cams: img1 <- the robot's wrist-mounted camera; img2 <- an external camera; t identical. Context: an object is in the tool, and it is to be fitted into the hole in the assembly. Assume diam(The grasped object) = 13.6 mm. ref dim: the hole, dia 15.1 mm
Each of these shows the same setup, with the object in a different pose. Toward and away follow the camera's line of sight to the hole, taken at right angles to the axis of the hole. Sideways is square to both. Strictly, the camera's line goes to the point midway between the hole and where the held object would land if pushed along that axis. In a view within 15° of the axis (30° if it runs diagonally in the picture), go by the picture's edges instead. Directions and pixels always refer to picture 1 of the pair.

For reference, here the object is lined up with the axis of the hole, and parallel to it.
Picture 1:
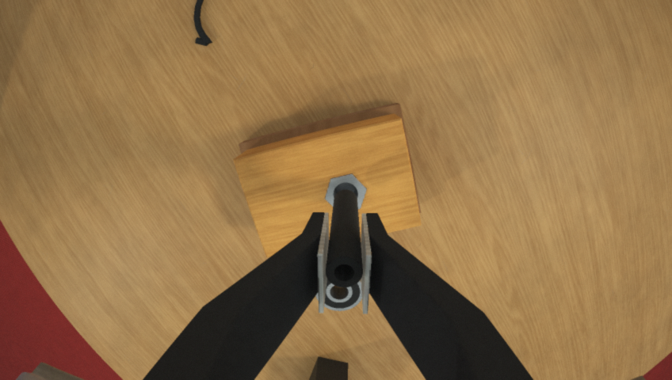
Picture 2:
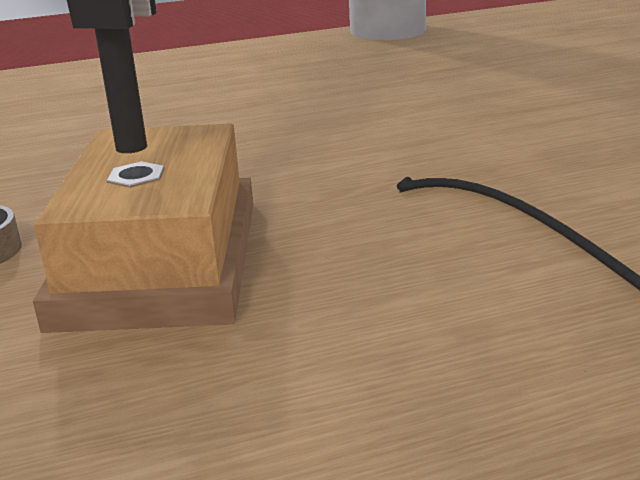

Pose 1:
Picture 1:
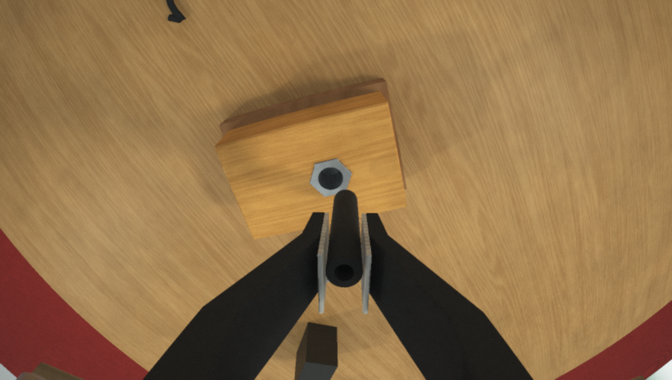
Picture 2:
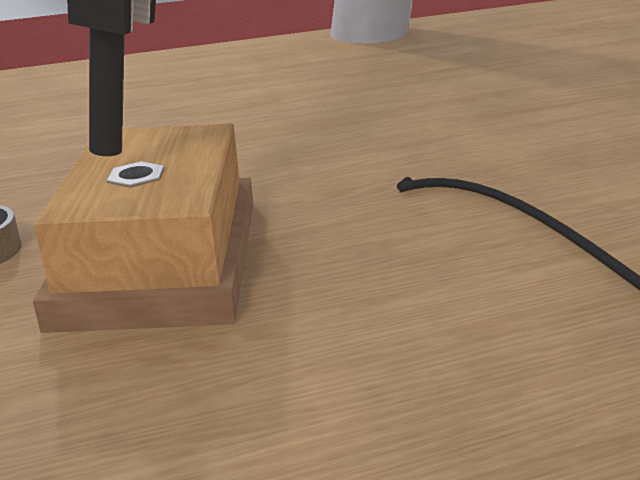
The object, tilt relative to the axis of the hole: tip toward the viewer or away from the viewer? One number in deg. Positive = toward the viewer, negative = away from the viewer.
-10
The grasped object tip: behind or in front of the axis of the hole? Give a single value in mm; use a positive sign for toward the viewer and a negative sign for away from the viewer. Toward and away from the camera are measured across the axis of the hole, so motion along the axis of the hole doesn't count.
-8.0
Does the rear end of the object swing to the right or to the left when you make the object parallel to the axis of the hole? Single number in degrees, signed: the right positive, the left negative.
2
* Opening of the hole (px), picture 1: [330, 178]

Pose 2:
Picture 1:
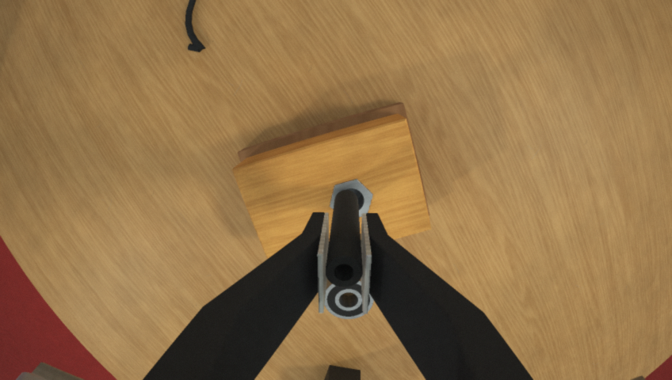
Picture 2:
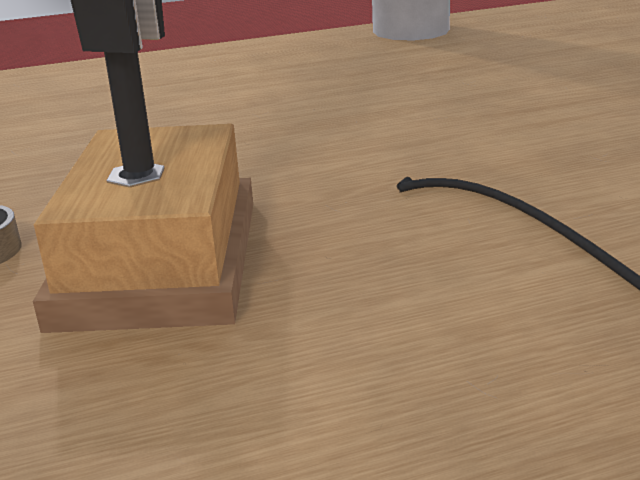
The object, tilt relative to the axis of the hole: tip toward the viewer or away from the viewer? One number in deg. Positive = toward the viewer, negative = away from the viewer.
0
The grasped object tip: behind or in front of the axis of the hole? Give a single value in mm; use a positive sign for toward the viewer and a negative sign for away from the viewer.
0.4
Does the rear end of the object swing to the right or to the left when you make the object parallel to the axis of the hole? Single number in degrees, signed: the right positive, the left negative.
0
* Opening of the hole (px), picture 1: [351, 200]

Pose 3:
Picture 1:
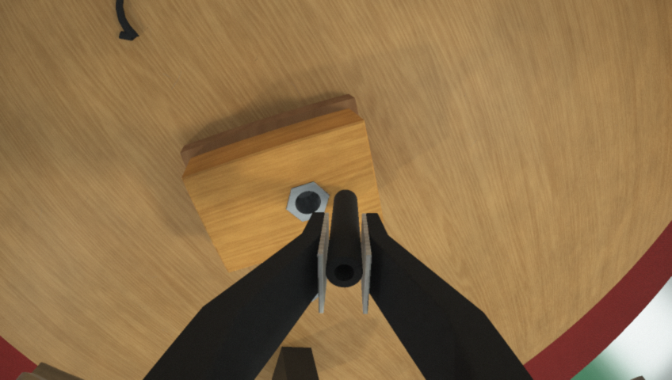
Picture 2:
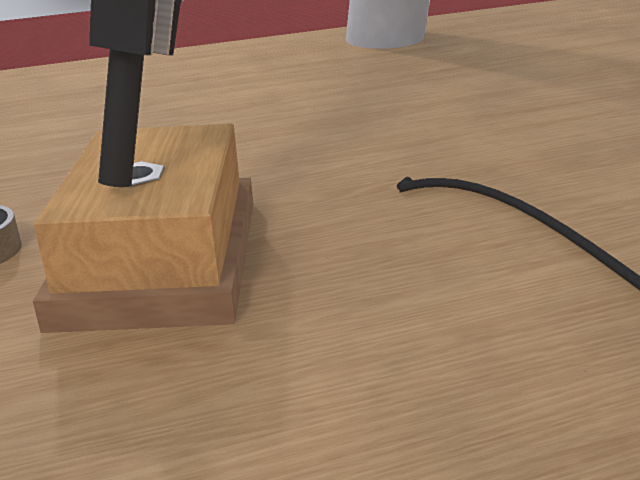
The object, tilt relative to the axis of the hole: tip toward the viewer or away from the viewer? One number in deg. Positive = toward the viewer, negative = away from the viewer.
-13
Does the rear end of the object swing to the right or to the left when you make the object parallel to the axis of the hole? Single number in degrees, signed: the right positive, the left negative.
11
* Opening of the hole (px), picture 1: [308, 202]

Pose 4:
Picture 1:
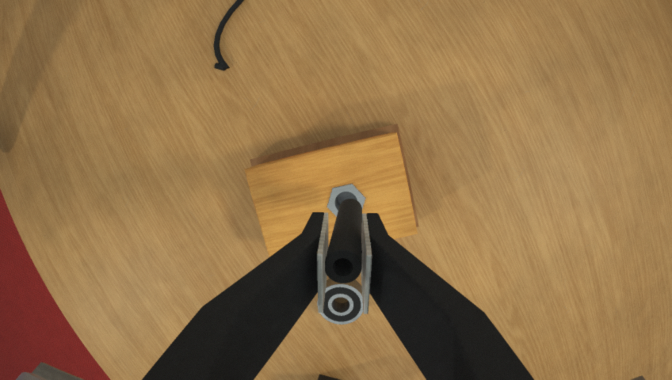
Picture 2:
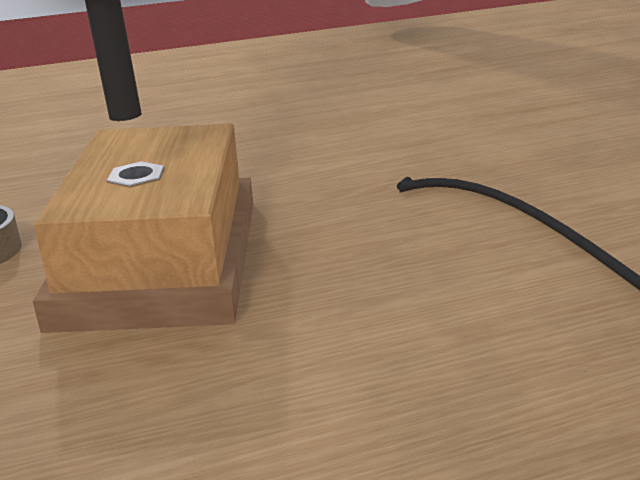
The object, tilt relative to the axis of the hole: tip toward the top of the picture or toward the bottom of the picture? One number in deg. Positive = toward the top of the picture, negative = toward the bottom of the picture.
2
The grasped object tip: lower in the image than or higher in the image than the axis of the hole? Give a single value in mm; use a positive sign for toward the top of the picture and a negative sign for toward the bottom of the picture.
1.5
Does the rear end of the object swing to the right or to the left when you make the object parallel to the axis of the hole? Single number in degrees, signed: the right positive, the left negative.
0
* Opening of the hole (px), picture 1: [346, 202]

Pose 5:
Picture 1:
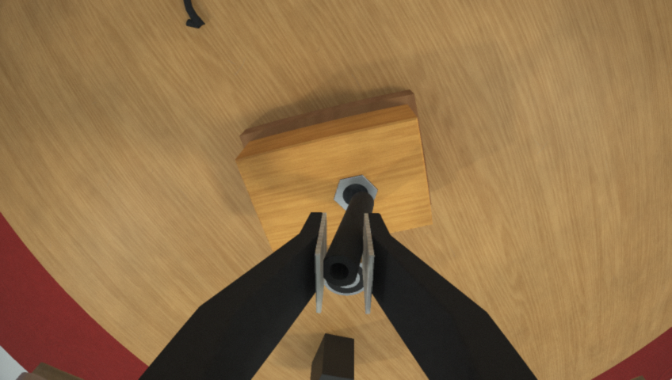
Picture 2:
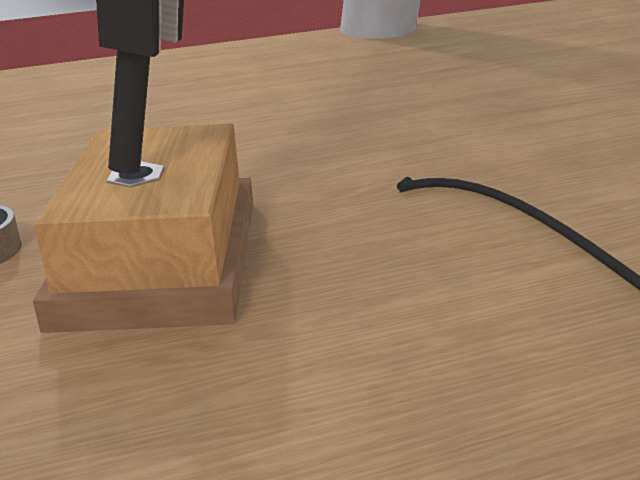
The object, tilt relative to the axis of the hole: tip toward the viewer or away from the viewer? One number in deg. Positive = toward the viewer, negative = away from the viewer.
-11
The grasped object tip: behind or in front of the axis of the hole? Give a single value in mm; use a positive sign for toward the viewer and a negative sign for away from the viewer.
-3.4
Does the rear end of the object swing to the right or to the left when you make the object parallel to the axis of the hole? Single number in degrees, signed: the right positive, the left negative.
8
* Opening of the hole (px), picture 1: [355, 195]
